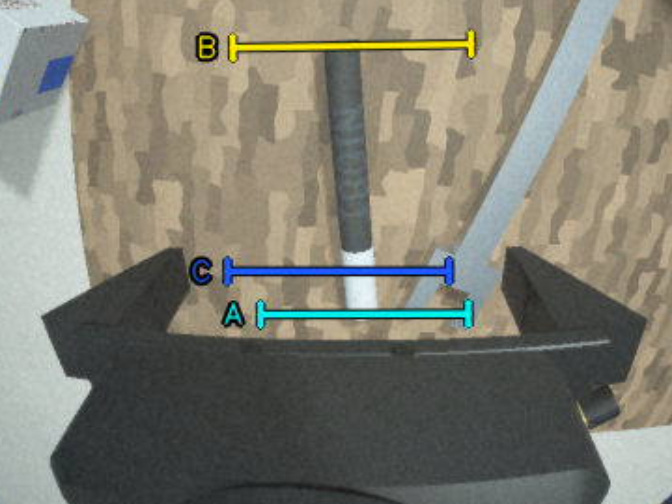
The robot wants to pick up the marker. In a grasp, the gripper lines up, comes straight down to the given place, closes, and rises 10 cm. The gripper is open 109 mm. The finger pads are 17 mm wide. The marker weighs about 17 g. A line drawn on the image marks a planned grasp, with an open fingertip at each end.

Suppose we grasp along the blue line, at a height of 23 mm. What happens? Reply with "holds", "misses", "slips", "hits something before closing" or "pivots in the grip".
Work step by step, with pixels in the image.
Open fingertips: (227, 271) and (449, 271)
Way in: clear.
Between the pads: nothing. They close 6 mm short of it.
Answer: misses
